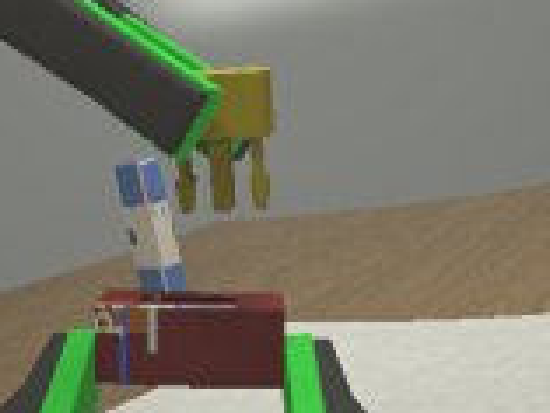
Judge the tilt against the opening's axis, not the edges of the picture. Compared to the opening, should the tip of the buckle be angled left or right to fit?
Left.
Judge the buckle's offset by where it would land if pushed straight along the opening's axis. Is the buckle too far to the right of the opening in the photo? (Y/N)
Y
